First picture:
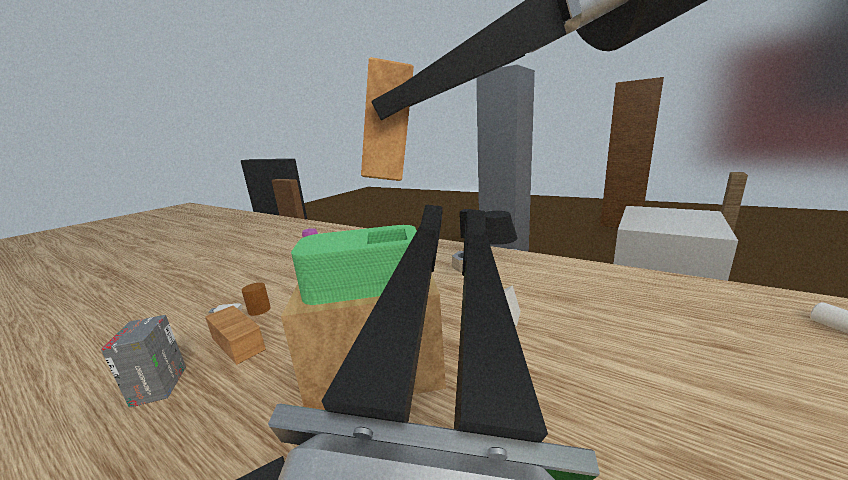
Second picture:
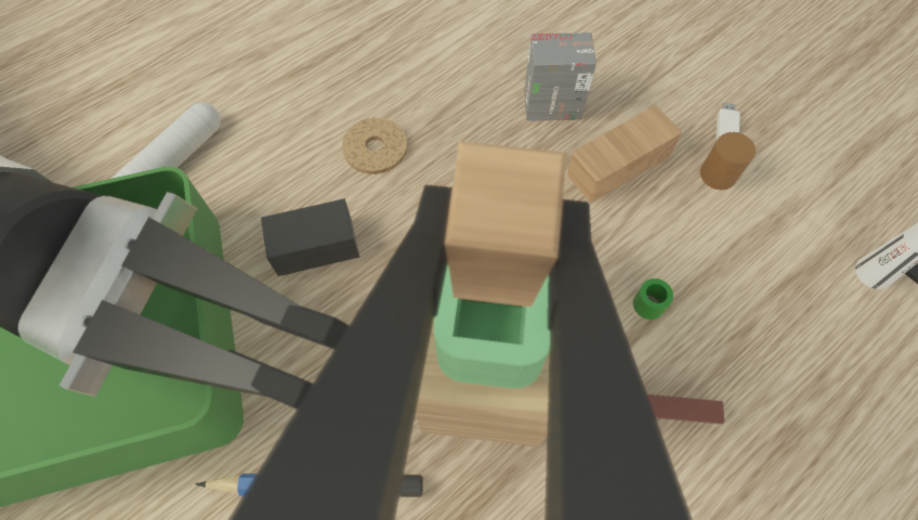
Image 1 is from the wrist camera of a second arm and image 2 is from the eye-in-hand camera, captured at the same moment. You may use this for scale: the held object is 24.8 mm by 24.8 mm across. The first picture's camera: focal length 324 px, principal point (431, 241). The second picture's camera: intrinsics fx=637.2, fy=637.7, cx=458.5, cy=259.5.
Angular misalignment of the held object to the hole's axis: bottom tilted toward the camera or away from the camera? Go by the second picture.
Away
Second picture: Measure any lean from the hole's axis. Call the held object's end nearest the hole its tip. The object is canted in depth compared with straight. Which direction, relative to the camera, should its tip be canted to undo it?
Toward the camera
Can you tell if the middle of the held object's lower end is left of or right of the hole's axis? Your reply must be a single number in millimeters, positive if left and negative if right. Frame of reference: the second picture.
-0.1
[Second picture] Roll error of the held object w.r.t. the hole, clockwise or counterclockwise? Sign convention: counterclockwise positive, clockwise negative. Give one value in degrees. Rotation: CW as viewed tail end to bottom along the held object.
0
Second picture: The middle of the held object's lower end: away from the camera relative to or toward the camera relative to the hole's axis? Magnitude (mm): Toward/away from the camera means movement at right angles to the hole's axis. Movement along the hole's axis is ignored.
Toward, 0.9 mm
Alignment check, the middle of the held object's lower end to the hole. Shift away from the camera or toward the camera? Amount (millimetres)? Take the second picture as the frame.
Away, 0.9 mm
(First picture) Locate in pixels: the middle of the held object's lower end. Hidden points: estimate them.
(381, 176)
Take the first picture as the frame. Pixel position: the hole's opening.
(386, 235)
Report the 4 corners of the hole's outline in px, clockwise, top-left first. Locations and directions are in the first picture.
(367, 232), (404, 228), (407, 239), (367, 244)
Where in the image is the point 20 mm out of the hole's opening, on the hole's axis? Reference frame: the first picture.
(383, 207)
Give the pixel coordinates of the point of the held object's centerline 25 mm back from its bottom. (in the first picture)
(384, 136)
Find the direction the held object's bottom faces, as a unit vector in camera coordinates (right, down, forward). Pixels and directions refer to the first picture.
[-0.13, 0.95, 0.29]
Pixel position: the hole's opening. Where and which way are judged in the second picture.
(491, 307)
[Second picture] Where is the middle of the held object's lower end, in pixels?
(496, 265)
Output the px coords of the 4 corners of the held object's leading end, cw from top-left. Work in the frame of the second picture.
(466, 228), (534, 235), (527, 303), (457, 295)
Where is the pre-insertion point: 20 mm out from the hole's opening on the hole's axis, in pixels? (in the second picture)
(493, 286)
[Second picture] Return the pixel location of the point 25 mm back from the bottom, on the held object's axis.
(499, 244)
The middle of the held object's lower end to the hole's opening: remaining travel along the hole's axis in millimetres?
39.7 mm
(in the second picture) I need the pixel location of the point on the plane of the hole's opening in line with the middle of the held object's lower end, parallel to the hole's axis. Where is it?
(491, 310)
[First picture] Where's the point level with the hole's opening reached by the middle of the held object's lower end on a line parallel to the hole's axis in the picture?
(388, 235)
